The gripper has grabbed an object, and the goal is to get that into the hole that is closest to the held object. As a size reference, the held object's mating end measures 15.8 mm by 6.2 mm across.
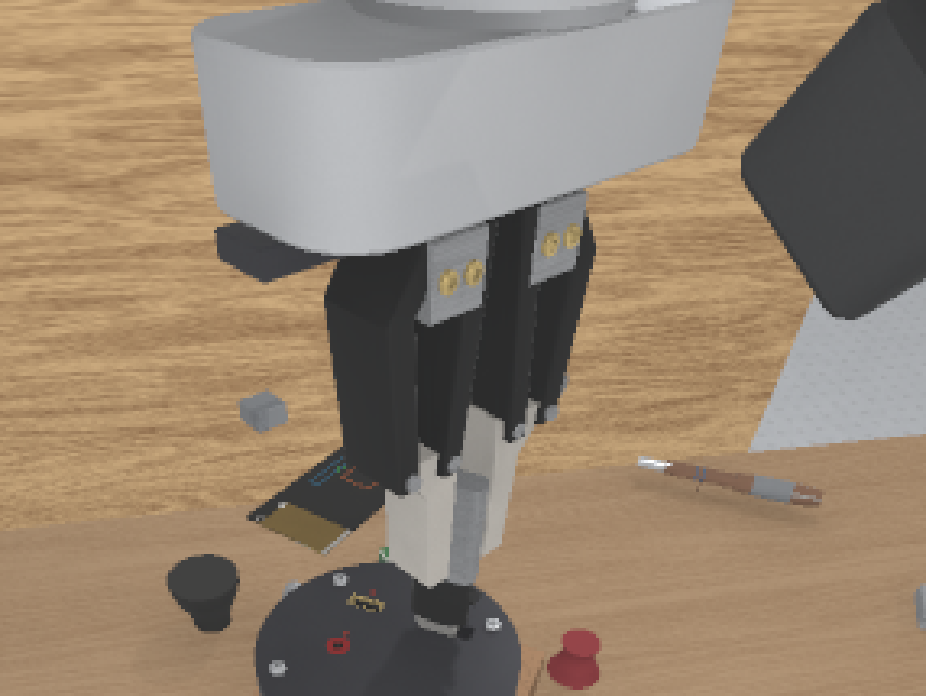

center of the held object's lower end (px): [438, 627]
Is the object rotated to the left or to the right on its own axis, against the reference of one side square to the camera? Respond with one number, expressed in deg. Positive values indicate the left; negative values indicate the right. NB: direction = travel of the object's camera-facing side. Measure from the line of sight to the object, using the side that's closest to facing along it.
19
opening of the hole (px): [451, 628]
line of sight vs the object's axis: 47 deg
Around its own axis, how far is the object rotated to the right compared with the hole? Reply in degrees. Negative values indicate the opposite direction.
-1
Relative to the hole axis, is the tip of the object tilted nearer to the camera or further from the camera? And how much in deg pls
0 deg
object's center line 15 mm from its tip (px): [440, 596]
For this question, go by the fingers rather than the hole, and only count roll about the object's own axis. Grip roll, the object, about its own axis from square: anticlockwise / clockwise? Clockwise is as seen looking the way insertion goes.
anticlockwise
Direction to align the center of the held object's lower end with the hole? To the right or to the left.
right
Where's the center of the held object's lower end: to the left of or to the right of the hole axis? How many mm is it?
4.7 mm left
